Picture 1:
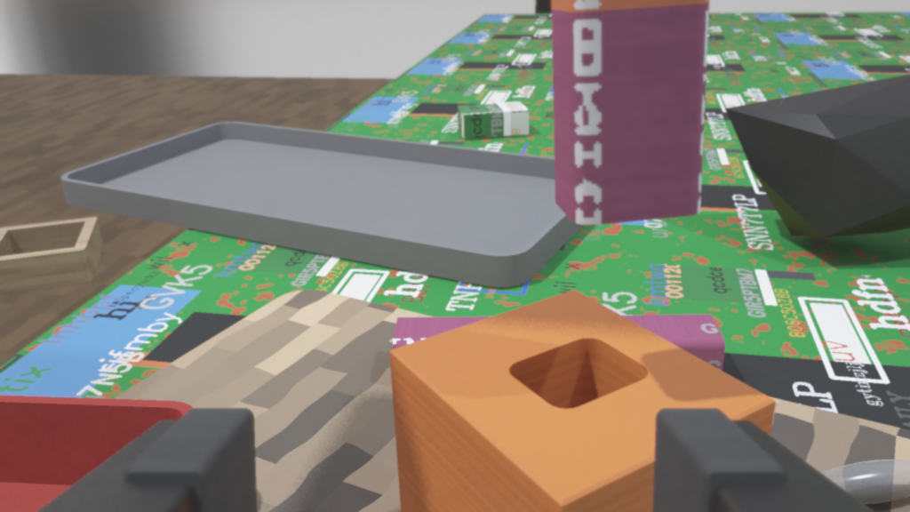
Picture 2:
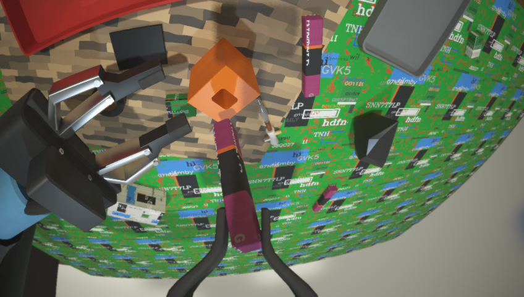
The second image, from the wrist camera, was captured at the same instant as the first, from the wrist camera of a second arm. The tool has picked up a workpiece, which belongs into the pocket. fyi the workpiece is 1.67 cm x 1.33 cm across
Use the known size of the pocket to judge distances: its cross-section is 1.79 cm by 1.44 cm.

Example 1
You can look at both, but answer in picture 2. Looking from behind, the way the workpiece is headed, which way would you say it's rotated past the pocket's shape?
Clockwise.
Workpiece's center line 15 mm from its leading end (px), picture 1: [626, 92]
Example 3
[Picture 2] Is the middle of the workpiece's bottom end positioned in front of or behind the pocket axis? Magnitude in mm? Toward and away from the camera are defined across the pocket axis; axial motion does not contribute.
5.4 mm behind
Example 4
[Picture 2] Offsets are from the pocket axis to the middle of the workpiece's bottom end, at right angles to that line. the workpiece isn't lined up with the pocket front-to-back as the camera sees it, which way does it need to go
forward, toward the camera
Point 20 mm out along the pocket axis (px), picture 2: [226, 116]
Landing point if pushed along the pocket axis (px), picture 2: [222, 105]
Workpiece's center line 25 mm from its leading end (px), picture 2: [229, 155]
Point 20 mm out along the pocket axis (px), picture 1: [582, 247]
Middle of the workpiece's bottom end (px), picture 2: [224, 128]
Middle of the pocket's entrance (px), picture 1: [578, 370]
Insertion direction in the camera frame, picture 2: [-0.17, -0.76, 0.63]
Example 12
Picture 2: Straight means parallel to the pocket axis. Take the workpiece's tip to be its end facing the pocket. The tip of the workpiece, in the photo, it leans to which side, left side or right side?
left
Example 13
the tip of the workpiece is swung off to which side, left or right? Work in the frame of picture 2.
left
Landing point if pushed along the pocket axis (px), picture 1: [614, 379]
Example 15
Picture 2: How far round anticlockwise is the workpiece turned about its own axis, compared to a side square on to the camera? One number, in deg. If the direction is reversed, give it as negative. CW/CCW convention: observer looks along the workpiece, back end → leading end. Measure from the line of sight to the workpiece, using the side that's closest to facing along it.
14
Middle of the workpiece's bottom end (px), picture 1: [625, 206]
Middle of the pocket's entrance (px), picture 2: [224, 99]
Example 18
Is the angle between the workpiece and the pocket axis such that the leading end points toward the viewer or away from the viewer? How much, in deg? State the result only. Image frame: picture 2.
3° away
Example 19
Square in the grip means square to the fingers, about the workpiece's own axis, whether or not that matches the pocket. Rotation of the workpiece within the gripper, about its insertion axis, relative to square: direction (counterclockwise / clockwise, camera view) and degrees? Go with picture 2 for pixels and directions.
counterclockwise, 15°
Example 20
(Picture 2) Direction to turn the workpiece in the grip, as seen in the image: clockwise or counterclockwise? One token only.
clockwise
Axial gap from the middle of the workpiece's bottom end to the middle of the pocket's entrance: 26.8 mm
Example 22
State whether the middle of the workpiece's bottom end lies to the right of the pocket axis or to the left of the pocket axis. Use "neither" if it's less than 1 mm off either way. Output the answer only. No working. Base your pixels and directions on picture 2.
Left
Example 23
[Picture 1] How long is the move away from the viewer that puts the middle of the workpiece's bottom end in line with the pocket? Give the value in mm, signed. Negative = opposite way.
1.8
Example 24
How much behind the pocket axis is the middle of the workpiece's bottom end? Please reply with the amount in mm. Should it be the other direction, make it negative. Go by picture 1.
-1.8
